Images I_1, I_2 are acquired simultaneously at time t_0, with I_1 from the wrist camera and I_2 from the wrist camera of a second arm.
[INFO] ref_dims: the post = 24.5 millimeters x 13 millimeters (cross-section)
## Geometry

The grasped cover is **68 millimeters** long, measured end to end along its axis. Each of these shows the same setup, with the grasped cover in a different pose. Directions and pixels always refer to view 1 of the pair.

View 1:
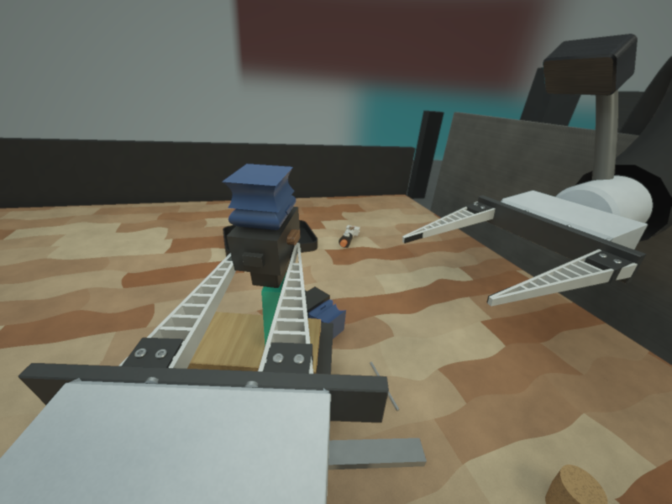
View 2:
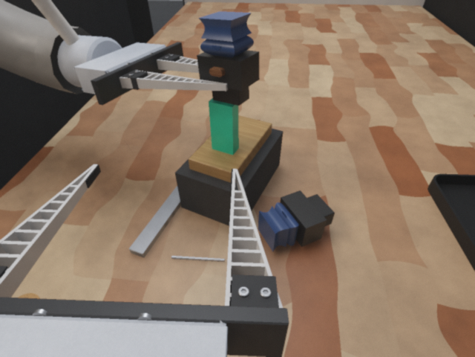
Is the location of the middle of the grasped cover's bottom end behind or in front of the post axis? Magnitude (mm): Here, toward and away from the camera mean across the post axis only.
behind, 6.7 mm
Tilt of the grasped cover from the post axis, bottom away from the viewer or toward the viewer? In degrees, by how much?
away, 4°
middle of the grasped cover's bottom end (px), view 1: (272, 273)
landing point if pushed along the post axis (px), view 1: (272, 275)

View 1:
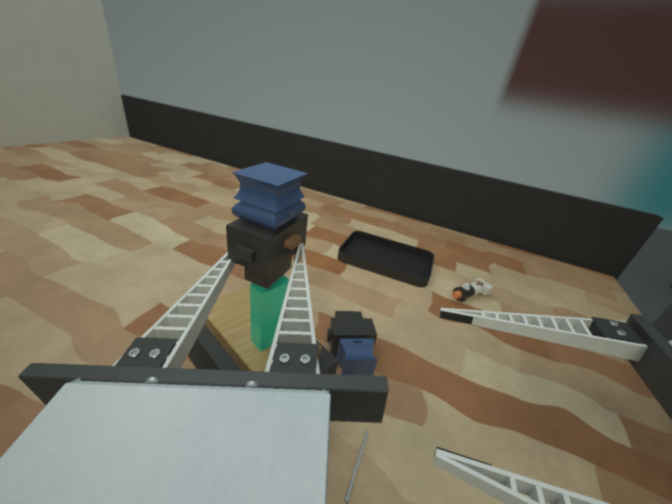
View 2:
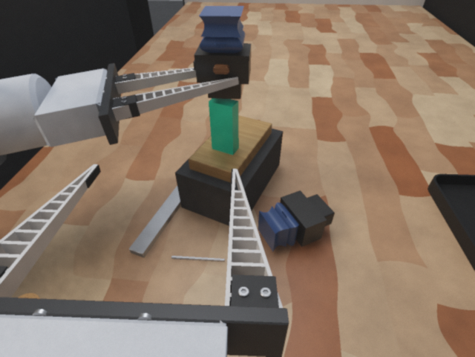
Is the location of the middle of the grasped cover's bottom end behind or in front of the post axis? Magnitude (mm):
behind, 2.9 mm
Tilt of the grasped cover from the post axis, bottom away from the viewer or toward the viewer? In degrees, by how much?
0°
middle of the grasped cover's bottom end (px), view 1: (268, 273)
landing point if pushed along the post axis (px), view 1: (268, 279)
